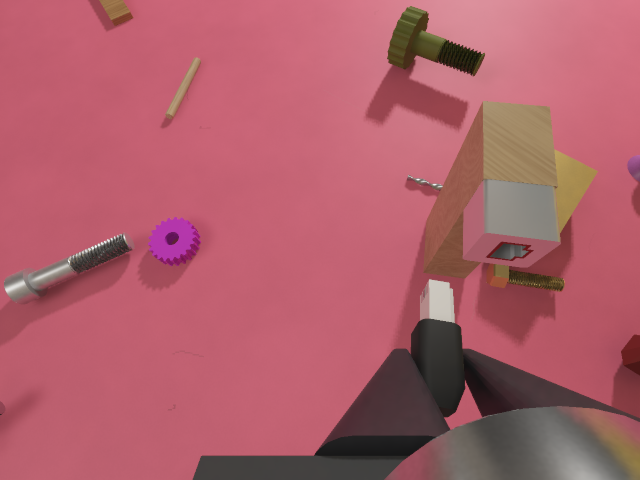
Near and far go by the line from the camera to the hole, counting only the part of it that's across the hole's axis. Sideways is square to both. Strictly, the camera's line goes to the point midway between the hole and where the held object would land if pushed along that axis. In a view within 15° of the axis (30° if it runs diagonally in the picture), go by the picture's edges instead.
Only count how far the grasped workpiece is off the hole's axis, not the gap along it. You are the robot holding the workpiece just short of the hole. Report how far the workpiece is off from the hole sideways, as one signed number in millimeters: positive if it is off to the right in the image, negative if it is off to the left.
-23.1 mm

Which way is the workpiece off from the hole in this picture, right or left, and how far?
Left, 23.1 mm

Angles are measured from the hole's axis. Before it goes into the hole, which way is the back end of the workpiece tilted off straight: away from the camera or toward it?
The back end is tilted 13° toward the camera.

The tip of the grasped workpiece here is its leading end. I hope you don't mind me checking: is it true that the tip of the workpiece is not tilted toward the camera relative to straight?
Yes

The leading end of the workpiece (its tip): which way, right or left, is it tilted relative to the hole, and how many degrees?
Left, 4°
